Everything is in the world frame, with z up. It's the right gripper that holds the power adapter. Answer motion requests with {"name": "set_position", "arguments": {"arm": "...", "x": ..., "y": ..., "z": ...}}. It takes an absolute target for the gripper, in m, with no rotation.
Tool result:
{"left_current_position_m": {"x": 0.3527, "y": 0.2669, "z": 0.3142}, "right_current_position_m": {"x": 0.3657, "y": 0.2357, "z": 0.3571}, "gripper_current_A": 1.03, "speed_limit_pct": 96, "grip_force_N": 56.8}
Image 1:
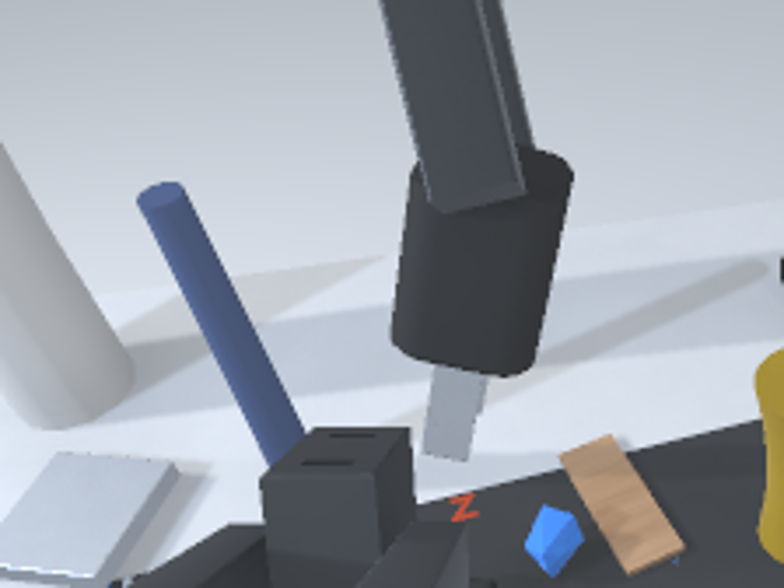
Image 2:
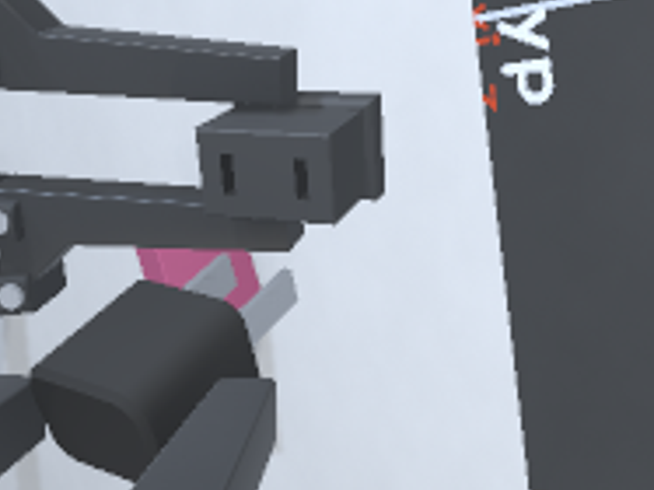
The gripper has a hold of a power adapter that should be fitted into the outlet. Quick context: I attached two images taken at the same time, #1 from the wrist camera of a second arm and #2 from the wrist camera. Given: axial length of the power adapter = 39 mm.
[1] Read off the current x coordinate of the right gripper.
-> 0.3657 m
